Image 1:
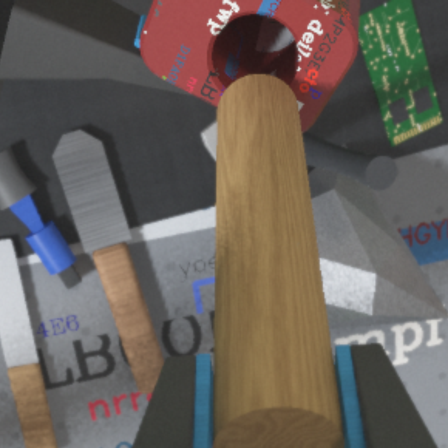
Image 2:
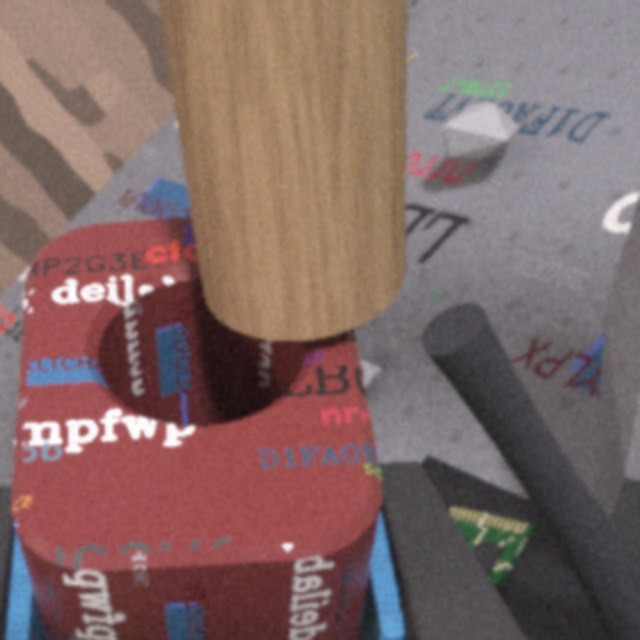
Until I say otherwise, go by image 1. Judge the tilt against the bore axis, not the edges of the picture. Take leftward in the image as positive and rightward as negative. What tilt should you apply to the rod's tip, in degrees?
-7°
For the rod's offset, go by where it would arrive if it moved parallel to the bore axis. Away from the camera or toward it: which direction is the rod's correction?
Toward the camera.
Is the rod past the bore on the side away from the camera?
Yes
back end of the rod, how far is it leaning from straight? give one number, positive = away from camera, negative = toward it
-4°
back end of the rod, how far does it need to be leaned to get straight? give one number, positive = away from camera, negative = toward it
+4°
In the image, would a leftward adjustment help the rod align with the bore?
Yes
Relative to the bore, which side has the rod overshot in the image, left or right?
Right
